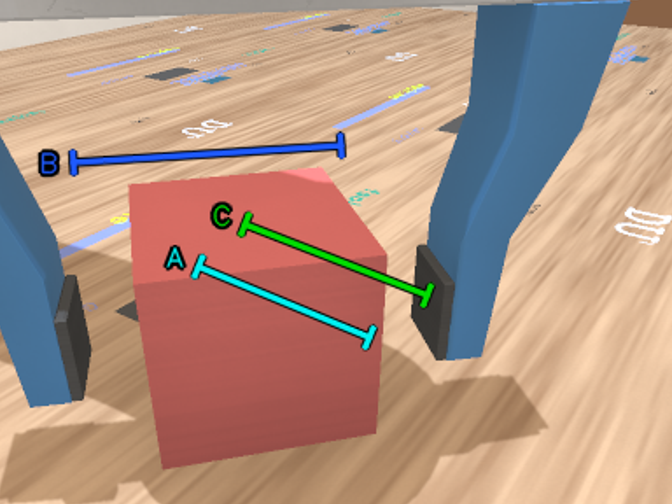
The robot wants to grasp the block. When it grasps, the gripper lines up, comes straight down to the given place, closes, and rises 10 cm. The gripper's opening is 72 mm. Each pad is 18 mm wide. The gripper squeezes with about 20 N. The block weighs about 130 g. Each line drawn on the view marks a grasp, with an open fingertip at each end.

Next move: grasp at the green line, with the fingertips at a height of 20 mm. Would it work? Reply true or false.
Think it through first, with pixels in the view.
Open fingertips: (244, 224) and (427, 295)
Way in: clear.
The fingers overlap it by 30 mm from their tips.
They only catch its edge, so the first finger pushes it aside.
Answer: false
